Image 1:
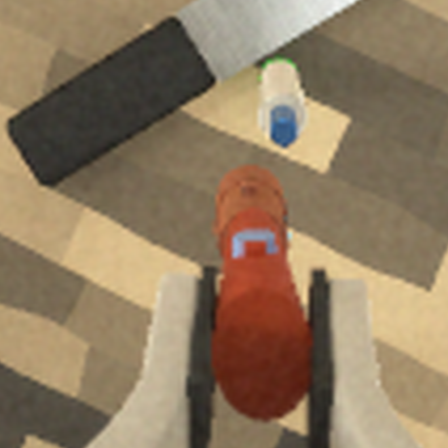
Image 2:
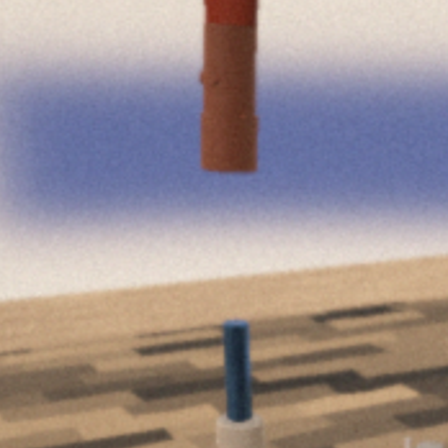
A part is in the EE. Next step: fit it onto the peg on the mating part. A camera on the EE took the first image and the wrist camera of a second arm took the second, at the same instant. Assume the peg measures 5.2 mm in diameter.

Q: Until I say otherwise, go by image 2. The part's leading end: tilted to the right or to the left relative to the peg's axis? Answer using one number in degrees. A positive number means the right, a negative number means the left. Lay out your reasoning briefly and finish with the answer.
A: Leading end at [229, 170]
20 mm back along its center line: [230, 47]
If it were straight, that would be at [223, 47]
The difference has a component of 7.0 px to the right
At about 5.98 px/mm, that's 7.0 / 5.98 = 1.2 mm
Its rear end leans asin(1.2 / 20) = 3° that way, so its leading end points to the left
Answer: -3
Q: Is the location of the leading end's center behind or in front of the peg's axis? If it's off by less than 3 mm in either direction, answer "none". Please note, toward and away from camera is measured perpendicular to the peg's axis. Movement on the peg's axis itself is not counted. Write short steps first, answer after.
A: Leading end at [229, 170], peg at [235, 322]
Gap along the axis ≈ 29.5 mm
Pushed straight on, it lands at [236, 332]
Its miss has a component of 9.9 px toward the viewer
Scale that way ≈ 1.33 px/mm
Offset = 9.9 / 1.33 = 7.4 mm
Answer: In front
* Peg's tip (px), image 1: [284, 132]
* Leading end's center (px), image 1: [249, 197]
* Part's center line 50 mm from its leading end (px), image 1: [260, 323]
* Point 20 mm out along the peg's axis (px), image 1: [285, 152]
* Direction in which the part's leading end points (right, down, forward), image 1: [-0.03, -0.19, 0.98]
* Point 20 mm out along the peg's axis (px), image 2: [230, 218]
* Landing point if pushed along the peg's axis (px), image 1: [253, 161]
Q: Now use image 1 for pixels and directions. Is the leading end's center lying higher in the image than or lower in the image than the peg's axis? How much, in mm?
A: Lower, 5.1 mm
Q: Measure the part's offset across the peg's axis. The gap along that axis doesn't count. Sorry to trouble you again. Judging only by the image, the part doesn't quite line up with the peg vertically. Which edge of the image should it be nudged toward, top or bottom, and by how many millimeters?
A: Top, 5.1 mm
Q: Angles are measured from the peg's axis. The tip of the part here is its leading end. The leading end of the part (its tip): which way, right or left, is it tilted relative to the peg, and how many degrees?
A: Left, 2°
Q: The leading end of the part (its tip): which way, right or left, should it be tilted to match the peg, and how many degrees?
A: Right, 2°
